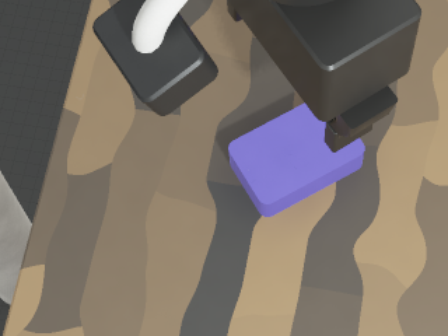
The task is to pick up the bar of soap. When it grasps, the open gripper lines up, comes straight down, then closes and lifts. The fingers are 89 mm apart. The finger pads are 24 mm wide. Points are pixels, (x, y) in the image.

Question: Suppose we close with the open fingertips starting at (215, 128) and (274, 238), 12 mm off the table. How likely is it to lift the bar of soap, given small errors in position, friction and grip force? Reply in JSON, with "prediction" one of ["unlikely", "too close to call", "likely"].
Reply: {"prediction": "likely"}
